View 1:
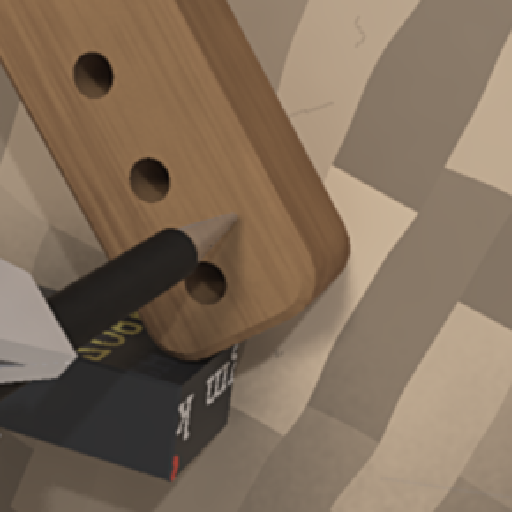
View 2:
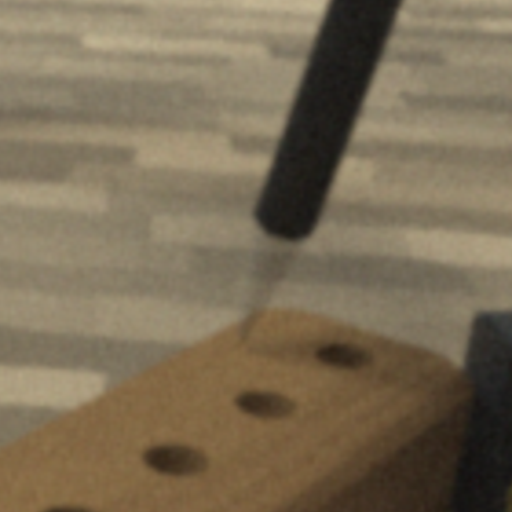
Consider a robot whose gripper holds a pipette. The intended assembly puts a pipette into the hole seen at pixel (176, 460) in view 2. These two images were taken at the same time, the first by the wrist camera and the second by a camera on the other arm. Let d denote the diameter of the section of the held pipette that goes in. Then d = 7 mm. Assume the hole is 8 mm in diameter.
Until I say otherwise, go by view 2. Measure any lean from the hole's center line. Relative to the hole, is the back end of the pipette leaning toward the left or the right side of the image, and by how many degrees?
Toward the right side, 11 degrees

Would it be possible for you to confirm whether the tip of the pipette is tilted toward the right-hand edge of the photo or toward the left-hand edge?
It is tilted toward the left-hand edge.

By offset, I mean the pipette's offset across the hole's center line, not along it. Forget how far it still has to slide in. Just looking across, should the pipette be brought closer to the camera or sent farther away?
closer

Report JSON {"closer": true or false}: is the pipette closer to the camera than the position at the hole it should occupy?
{"closer": false}

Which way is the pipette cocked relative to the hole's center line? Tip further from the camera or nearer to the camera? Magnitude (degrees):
5° further

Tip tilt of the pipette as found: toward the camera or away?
As found, the tip is tilted 5° away from the camera.
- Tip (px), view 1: [234, 216]
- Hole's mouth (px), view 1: [93, 75]
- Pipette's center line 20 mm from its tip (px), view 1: [168, 257]
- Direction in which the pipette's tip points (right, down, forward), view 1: [0.58, -0.41, 0.70]
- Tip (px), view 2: [241, 337]
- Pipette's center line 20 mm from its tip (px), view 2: [288, 209]
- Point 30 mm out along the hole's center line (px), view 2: [203, 224]
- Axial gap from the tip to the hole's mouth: 1.7 mm
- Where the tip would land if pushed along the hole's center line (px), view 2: [240, 348]
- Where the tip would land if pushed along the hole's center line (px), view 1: [237, 214]
